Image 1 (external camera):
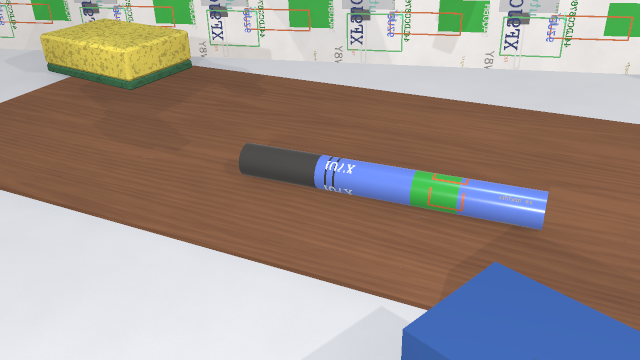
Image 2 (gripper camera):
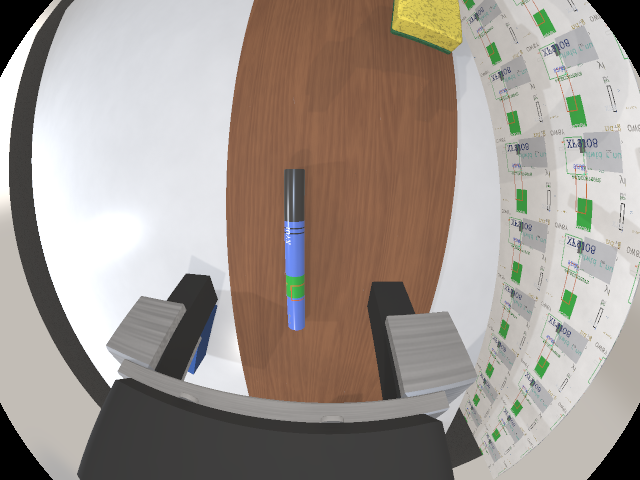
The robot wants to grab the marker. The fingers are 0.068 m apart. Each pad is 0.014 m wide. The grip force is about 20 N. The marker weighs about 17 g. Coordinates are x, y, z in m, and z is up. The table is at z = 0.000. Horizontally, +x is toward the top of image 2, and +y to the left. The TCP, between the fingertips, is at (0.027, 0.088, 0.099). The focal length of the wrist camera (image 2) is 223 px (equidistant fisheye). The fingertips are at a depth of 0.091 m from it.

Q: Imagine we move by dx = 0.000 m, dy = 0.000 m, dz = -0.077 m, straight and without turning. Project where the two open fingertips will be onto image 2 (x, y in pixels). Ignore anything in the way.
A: (259, 242) and (349, 243)

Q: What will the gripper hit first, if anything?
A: Nothing
